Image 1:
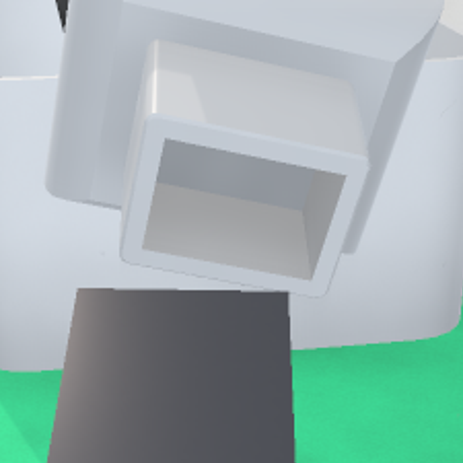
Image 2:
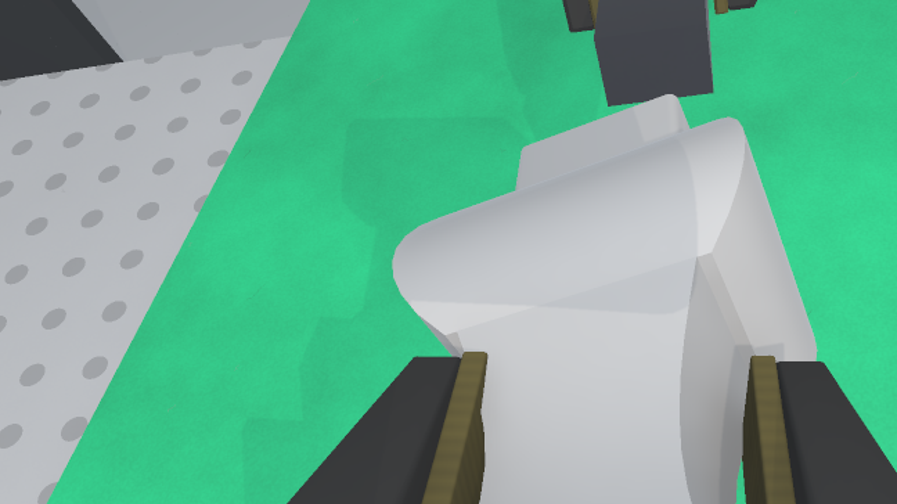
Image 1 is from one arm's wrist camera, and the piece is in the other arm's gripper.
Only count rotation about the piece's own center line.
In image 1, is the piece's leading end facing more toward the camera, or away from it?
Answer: toward

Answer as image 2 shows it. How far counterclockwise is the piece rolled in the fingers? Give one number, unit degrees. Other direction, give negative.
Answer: +21.4

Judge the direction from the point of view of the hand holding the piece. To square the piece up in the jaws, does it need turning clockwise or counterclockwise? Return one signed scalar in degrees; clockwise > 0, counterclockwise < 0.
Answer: +21.4

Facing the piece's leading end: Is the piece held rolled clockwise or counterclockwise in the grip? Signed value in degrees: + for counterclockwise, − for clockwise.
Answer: -21.4

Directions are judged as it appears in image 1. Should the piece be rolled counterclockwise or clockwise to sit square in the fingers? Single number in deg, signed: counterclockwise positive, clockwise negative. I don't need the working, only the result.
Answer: +21.4
